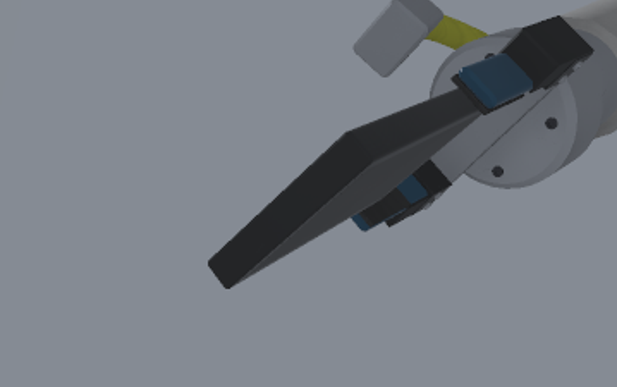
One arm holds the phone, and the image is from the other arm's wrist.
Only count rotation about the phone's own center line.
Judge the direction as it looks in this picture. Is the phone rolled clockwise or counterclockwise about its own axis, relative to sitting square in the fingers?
Clockwise
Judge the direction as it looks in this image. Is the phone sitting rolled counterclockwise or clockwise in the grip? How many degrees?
Clockwise, 3.2°
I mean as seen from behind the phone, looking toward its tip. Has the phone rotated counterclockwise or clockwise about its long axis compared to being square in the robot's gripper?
Counterclockwise
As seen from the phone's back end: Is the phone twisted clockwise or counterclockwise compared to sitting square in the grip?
Counterclockwise
